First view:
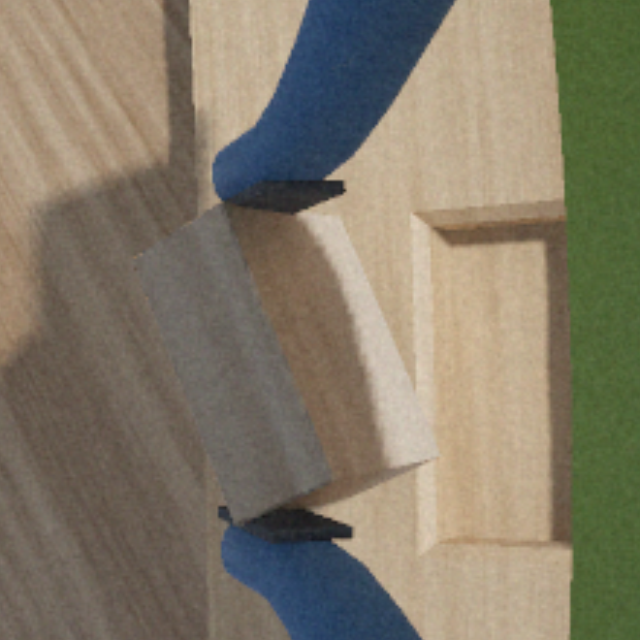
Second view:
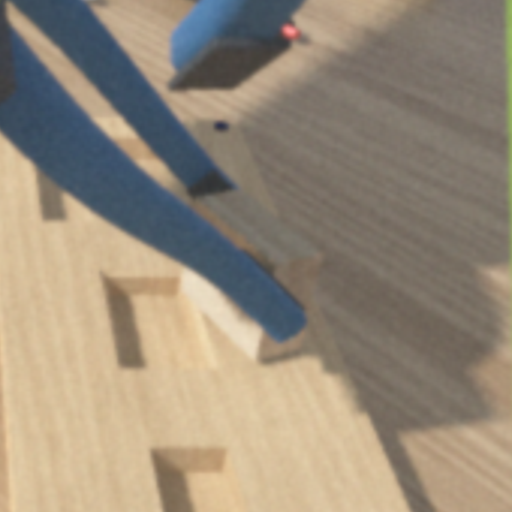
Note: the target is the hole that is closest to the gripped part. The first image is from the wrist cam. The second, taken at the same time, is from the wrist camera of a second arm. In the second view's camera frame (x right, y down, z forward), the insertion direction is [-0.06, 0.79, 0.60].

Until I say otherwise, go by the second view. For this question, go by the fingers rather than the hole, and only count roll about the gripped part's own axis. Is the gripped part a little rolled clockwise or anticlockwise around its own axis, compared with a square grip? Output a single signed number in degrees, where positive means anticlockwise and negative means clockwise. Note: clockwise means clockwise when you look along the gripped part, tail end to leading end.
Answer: 23
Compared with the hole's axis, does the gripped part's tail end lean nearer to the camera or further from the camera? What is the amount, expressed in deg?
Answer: Further, 1°
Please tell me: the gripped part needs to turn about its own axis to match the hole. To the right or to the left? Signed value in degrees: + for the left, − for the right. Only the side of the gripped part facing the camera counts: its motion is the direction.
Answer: 23
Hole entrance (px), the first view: [506, 384]
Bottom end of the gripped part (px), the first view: [348, 357]
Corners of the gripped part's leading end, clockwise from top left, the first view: [258, 265], [341, 217], [442, 456], [352, 496]
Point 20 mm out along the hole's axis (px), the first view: [432, 389]
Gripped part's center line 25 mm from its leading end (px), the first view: [230, 364]
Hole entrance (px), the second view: [155, 315]
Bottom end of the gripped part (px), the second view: [238, 319]
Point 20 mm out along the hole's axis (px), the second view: [166, 242]
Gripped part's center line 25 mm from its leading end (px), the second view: [257, 226]
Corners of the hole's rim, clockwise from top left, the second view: [105, 271], [181, 271], [209, 364], [125, 364]
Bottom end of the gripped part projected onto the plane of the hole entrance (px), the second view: [237, 324]
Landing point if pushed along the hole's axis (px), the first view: [353, 357]
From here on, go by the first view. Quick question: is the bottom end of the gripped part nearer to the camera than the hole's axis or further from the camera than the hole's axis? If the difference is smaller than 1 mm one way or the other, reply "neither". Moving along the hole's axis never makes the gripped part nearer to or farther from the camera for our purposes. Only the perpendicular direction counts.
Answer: Further
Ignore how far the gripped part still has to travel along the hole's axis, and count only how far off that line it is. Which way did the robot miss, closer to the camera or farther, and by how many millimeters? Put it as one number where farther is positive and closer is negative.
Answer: +18.7 mm
